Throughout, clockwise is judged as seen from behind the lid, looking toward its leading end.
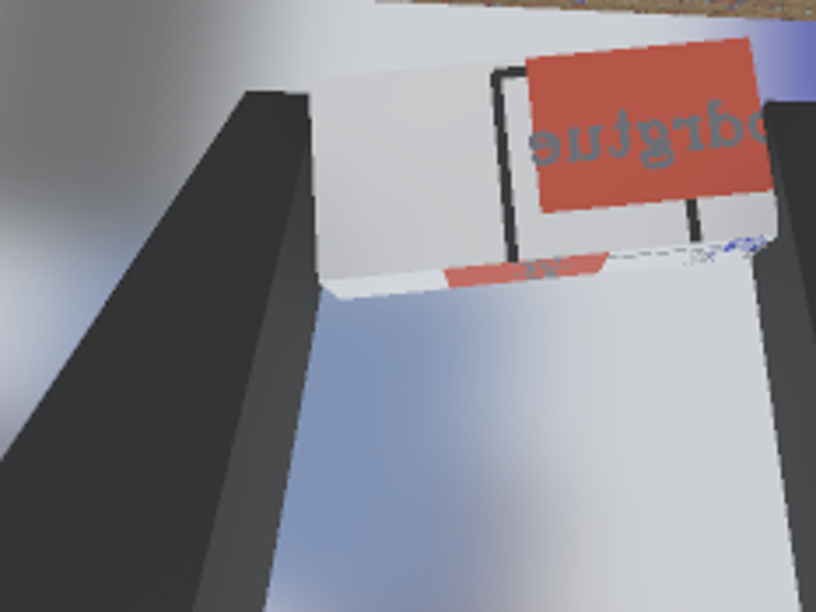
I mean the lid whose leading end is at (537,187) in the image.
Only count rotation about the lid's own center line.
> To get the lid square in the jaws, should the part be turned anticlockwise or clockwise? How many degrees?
Clockwise, 7 degrees

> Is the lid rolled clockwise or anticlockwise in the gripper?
Anticlockwise

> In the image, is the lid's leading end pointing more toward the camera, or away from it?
Away
